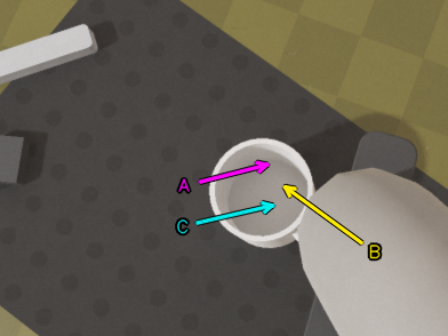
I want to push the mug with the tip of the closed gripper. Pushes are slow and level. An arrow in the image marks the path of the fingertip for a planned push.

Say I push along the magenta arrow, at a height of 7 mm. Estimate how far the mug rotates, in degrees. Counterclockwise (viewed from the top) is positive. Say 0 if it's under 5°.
-30
